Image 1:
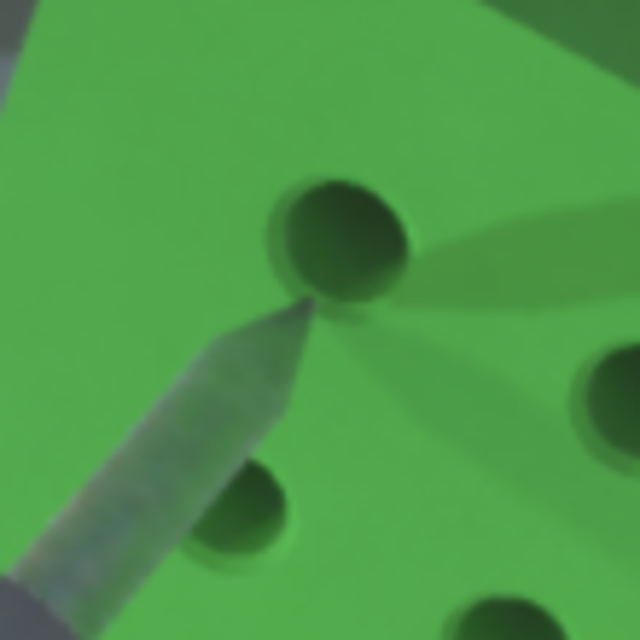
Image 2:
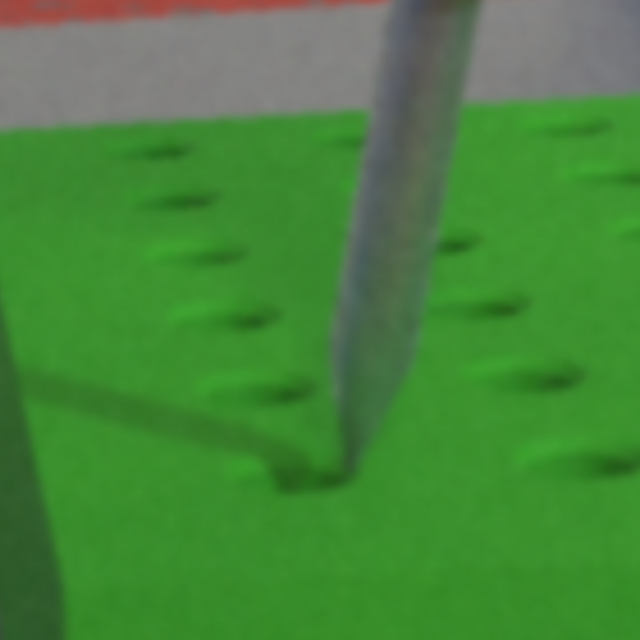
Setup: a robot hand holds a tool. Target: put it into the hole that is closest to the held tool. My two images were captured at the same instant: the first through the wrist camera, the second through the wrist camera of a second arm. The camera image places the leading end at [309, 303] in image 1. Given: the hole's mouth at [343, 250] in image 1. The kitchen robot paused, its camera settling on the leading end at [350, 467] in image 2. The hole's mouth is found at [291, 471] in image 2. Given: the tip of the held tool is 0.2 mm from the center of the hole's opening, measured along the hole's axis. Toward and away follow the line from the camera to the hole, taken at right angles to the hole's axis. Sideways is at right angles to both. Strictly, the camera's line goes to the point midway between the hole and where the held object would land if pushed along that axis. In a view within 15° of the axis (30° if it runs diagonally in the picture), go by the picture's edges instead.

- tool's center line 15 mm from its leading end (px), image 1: [175, 462]
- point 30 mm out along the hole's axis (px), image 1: [182, 568]
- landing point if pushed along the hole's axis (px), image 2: [350, 471]
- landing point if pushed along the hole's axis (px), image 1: [311, 301]

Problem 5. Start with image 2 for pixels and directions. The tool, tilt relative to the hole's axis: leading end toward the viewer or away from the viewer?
away

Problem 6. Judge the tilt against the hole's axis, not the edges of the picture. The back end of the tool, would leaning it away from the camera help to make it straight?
Yes

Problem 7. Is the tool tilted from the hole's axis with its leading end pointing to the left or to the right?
left

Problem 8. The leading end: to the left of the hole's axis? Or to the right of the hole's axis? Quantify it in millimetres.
3.4 mm right

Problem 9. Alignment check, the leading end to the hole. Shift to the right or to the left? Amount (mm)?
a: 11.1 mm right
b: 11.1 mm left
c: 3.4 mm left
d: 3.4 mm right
c
